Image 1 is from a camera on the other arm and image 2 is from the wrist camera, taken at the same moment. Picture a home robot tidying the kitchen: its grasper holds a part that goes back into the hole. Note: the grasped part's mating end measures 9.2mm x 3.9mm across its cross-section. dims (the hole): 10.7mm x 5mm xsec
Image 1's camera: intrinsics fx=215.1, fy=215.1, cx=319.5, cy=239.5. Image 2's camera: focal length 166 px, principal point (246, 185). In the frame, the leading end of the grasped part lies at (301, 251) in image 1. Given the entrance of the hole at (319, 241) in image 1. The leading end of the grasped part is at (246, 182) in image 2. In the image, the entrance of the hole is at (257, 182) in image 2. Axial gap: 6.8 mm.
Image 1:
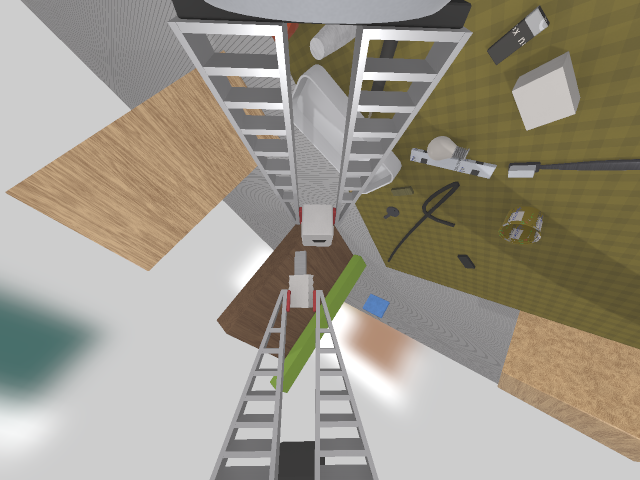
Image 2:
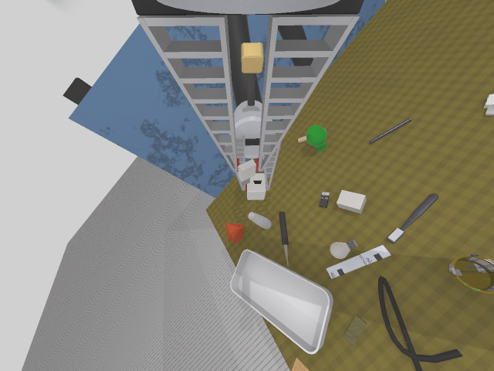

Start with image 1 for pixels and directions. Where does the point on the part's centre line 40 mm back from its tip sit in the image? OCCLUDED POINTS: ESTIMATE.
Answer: (300, 307)
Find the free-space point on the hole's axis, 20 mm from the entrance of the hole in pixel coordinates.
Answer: (319, 267)
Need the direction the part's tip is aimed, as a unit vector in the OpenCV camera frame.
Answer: [-0.01, -0.97, 0.24]
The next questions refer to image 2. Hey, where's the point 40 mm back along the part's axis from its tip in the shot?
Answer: (247, 165)
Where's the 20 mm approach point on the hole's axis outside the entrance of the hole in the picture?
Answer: (258, 172)
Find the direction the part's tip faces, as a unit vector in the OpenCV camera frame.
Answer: [-0.02, 0.40, 0.92]
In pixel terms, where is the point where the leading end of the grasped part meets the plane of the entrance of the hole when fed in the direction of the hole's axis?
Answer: (246, 185)
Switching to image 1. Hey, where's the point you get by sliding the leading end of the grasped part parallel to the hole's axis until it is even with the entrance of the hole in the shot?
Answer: (301, 243)
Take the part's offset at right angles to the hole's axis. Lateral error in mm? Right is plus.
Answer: -13.2 mm
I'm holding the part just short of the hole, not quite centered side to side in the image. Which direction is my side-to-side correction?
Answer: Rightward.
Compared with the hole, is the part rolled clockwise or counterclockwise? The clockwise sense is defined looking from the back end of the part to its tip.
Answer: counterclockwise
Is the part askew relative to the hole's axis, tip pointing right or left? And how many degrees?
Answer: left, 1°
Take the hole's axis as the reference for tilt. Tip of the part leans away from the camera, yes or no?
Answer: No
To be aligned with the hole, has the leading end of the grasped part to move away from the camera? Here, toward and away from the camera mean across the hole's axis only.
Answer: no
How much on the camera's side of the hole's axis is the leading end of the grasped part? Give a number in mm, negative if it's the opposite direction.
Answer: -4.8
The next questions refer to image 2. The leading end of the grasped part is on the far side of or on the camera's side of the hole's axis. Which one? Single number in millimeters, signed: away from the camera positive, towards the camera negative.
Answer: -5.5
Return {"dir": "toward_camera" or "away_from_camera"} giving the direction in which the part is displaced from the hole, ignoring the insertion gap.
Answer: {"dir": "toward_camera"}
